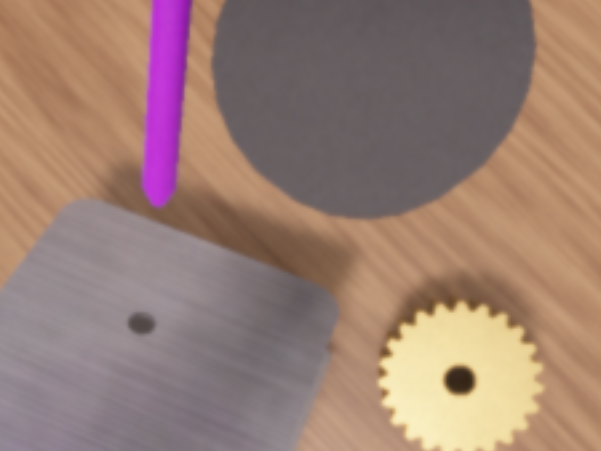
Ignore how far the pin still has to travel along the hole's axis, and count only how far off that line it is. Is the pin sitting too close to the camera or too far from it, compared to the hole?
Too close

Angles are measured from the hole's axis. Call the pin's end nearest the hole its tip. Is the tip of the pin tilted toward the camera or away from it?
toward

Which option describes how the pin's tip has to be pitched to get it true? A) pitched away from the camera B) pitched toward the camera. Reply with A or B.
A

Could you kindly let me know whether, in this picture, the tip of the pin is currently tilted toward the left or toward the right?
The tip is tilted toward the right.

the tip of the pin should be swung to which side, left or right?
left

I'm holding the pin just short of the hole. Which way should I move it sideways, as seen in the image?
Left.
